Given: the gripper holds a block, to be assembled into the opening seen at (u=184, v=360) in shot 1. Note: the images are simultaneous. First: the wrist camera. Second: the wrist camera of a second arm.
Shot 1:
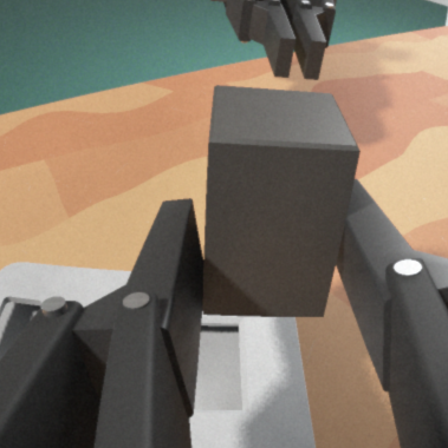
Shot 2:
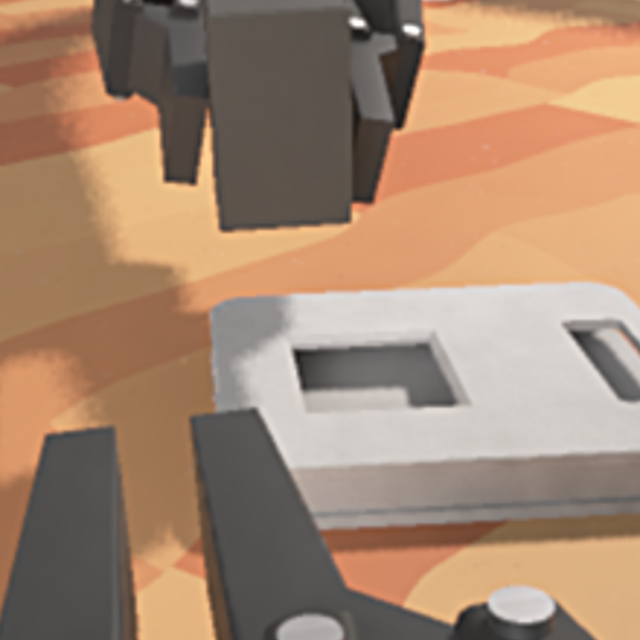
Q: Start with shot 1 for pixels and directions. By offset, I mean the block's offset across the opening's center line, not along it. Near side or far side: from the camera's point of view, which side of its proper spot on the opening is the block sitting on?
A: Near side
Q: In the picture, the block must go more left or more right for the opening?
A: More left
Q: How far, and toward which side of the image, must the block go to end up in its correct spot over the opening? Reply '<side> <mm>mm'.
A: left 23mm
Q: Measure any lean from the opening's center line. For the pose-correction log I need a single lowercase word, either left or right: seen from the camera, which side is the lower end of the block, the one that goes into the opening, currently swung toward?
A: left
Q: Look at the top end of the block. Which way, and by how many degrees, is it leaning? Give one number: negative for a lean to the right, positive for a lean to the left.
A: -2°
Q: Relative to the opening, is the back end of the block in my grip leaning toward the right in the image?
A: Yes
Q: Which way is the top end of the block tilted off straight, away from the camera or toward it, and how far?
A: Away from the camera, 2 degrees
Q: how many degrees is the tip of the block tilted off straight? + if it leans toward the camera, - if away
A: +2°
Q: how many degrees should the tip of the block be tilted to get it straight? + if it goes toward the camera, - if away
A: -2°
